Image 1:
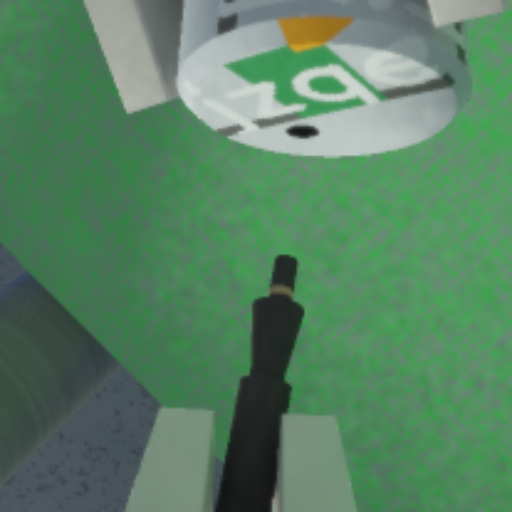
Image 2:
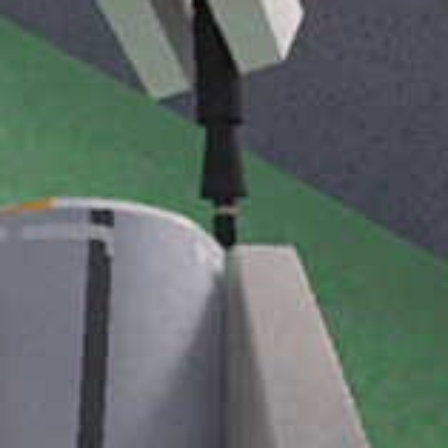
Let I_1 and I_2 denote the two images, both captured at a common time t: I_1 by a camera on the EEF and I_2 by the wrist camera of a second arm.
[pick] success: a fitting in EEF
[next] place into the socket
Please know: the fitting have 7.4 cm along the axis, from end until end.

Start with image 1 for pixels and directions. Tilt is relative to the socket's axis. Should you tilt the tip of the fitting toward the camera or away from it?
toward
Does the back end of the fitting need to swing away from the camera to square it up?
Yes
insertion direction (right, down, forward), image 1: [0.06, -0.98, 0.18]
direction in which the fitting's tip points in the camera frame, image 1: [0.18, -0.88, 0.44]
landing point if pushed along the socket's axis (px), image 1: x=288, y=198
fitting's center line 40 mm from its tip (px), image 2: x=214, y=19
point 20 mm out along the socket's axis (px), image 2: x=135, y=129
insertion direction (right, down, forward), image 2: [-0.06, 0.86, -0.51]
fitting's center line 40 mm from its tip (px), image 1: x=244, y=506
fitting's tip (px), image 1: x=286, y=260
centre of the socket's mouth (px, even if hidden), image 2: x=132, y=259
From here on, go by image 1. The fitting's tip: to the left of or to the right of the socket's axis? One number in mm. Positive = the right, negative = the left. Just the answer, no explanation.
-2
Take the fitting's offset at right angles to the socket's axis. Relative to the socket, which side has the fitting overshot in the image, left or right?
Left
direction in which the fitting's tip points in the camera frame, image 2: [0.01, 0.97, -0.24]
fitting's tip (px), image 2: x=225, y=248
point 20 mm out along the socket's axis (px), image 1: x=298, y=285
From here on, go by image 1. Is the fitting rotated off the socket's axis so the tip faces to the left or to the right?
right
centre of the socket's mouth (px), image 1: x=302, y=131
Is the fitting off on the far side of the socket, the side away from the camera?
Yes
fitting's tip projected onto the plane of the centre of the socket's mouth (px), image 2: x=226, y=308
